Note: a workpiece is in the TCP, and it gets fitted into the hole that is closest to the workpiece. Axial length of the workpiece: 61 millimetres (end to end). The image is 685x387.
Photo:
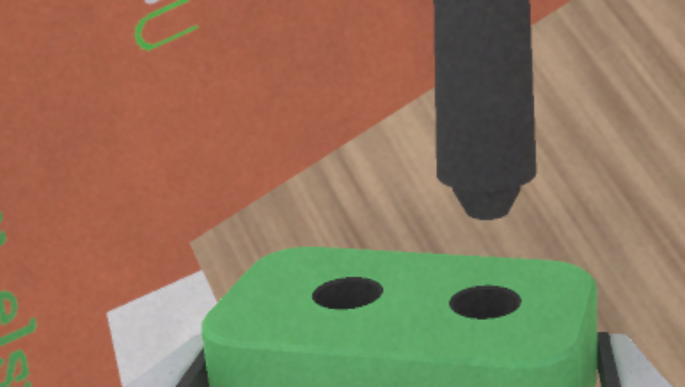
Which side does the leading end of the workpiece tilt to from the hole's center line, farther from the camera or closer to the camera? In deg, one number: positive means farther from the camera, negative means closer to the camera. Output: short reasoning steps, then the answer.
If it were straight, the workpiece would be seen about 67° from end-on
It's seen about 67° from end-on
Its tail end leans 67 - 67 = 0°
=> 0
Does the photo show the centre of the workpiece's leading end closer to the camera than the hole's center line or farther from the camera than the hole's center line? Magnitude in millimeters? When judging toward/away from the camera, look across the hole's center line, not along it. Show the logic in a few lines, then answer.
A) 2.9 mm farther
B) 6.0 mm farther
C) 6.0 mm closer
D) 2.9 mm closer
Leading end at (487, 211), hole at (485, 301)
Gap along the axis ≈ 16.6 mm
Pushed straight in, it lands at (491, 321)
Its miss has a component of 20.4 px closer to the camera
Scale that way ≈ 3.38 px/mm
Offset = 20.4 / 3.38 = 6.0 mm
=> C
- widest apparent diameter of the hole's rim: 66 px
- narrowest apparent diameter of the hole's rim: 31 px
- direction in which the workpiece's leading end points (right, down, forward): [0.02, 0.93, 0.36]
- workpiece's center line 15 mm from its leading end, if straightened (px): (483, 103)
